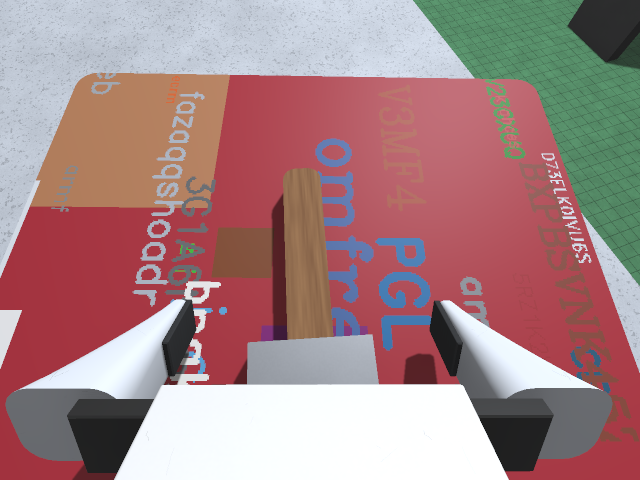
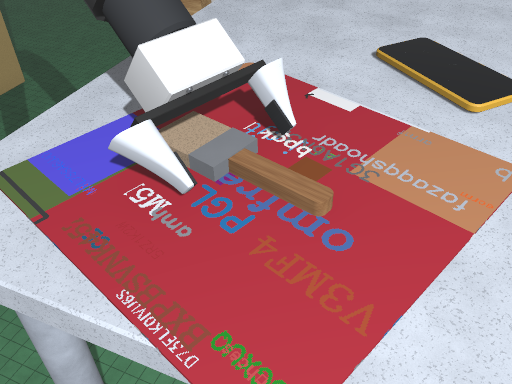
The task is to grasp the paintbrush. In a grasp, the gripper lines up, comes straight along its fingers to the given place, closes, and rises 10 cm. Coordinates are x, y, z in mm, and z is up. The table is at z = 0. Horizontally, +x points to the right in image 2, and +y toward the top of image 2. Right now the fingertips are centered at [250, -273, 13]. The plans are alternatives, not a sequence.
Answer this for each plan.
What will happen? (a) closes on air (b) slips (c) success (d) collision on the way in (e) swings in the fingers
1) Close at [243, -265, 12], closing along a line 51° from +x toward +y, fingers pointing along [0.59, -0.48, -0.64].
c
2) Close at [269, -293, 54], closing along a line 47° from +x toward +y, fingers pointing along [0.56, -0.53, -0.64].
a
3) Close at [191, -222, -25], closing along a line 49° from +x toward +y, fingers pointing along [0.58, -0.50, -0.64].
d
